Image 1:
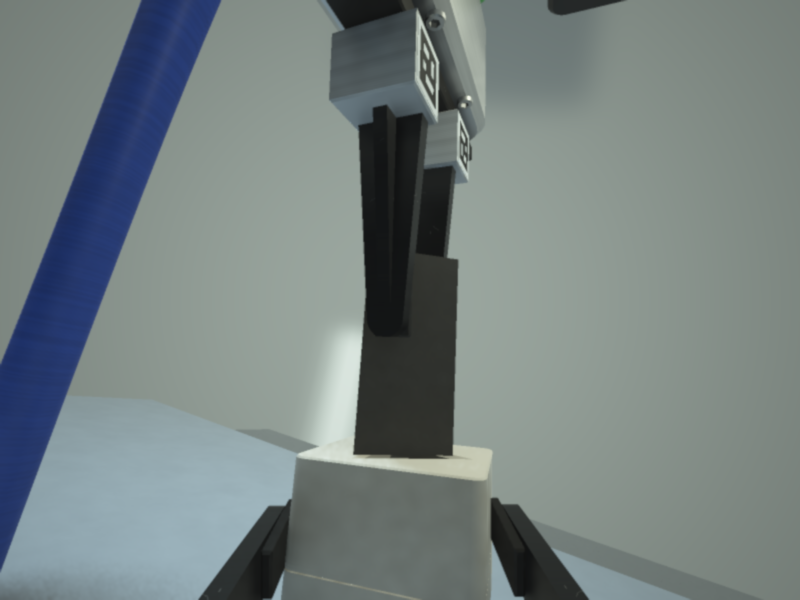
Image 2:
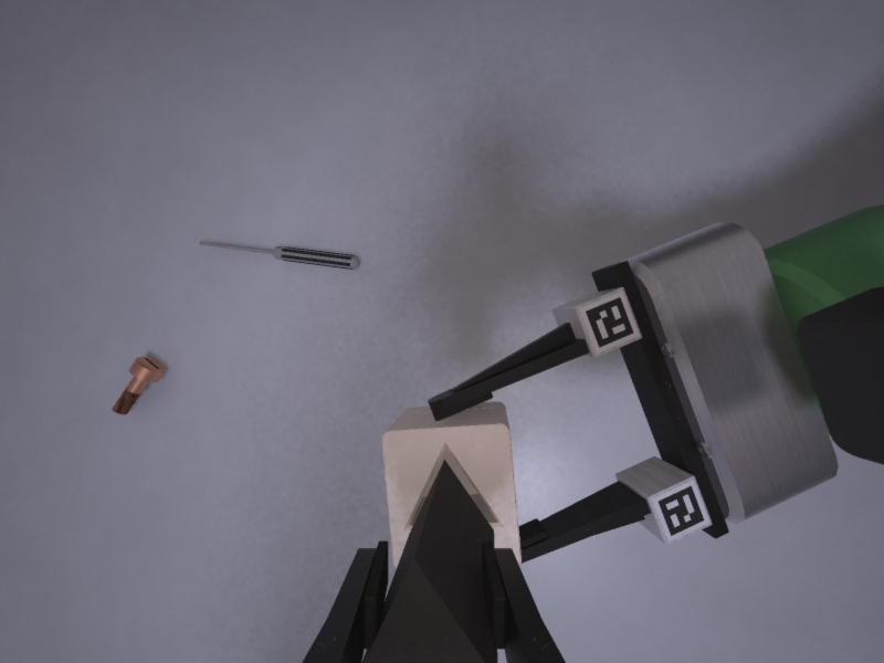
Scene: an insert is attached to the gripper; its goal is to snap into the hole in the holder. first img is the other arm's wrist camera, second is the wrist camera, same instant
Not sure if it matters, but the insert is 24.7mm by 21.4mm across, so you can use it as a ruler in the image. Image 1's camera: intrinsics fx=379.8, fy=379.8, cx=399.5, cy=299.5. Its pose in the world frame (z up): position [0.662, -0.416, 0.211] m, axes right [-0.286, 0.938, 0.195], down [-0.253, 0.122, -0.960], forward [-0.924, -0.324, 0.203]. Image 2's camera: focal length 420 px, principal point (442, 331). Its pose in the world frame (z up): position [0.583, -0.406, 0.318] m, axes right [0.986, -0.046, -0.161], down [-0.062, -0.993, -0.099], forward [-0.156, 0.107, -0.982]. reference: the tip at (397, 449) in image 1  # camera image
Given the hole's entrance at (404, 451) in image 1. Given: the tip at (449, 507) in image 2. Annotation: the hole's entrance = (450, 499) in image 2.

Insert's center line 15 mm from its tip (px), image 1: (400, 389)
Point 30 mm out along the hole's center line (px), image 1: (411, 333)
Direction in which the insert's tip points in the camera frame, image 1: [-0.06, 0.98, -0.20]
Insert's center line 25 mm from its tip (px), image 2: (438, 556)
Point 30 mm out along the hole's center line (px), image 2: (437, 558)
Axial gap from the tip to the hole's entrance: 0.2 mm
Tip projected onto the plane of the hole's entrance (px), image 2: (449, 507)
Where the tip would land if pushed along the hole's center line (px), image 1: (397, 450)
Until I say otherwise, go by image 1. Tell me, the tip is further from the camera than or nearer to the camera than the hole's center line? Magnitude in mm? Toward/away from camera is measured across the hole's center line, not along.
1.1 mm further
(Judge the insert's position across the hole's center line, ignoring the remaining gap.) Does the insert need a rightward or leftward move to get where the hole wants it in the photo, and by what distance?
Rightward, 2.0 mm
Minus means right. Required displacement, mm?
-2.0 mm
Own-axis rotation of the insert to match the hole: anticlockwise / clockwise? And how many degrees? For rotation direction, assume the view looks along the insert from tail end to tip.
0°
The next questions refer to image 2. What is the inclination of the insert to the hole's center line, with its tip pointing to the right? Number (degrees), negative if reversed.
0
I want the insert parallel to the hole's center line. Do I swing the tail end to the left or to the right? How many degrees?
0°
